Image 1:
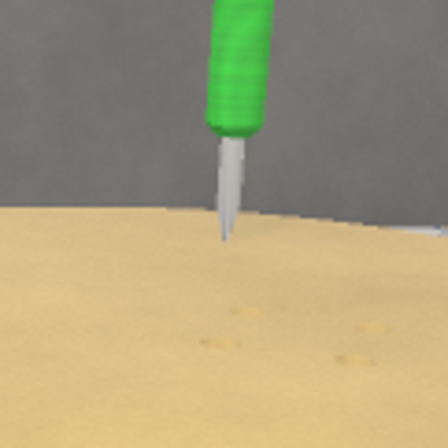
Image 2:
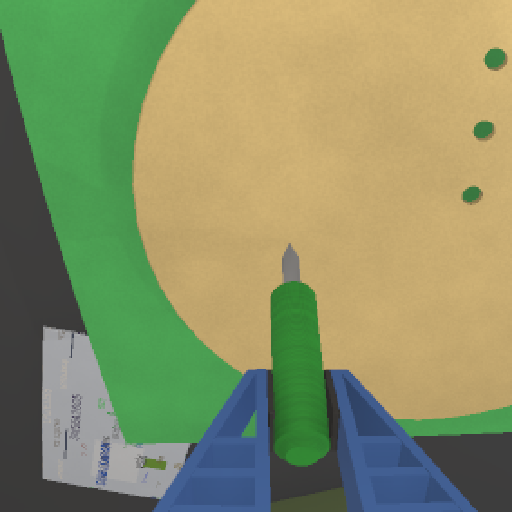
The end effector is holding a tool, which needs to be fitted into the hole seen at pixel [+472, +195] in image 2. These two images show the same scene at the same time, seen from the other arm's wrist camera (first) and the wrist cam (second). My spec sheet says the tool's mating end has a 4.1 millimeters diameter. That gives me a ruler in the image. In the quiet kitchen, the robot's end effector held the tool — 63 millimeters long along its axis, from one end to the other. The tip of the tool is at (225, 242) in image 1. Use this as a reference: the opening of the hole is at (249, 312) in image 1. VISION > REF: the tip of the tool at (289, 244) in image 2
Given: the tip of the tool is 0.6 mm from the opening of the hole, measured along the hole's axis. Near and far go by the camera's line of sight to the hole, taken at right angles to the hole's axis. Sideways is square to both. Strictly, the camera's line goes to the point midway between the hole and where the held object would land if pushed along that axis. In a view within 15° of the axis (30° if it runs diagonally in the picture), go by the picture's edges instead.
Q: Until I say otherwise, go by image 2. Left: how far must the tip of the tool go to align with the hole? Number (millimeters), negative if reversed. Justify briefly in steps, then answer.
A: Tip at (289, 244), hole at (472, 195)
Gap along the axis ≈ 0.6 mm
Pushed straight in, it lands at (289, 243)
Its miss has a component of 190.6 px left
Scale that way ≈ 4.06 px/mm
Offset = 190.6 / 4.06 = 46.9 mm
So: -46.9

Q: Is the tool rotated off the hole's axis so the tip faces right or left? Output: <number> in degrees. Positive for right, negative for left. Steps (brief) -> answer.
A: Tip at (289, 244)
50 mm back along its center line: (299, 400)
If it were straight, that would be at (299, 400)
The difference has a component of 0.0 px right
At about 5.16 px/mm, that's 0.0 / 5.16 = 0.0 mm
Its rear end leans asin(0.0 / 50) = 0° that way
So: 0
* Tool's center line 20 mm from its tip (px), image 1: (233, 129)
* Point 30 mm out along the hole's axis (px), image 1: (267, 99)
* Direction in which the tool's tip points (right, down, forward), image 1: [-0.05, 0.95, 0.32]
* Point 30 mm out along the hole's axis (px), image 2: (510, 272)
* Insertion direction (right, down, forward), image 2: [0.00, -0.77, 0.64]
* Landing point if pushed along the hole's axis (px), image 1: (225, 245)
